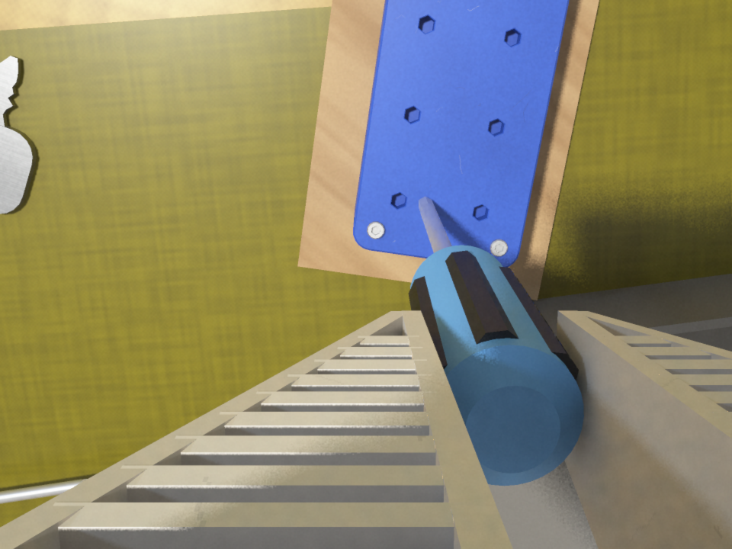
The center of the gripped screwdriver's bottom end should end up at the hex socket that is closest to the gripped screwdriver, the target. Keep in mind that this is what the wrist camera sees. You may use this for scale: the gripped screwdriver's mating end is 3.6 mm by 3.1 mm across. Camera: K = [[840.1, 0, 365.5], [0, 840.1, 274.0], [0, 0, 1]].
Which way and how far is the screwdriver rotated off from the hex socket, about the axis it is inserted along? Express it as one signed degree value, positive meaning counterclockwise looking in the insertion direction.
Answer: +8°
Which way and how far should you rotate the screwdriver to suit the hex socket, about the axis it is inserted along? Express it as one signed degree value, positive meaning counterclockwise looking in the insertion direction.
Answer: -8°
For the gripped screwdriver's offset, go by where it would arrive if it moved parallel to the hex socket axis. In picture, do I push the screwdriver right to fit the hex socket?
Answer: No
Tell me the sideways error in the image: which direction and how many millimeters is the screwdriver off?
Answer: Right, 6.2 mm
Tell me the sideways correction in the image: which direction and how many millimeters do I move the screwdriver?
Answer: Left, 6.2 mm
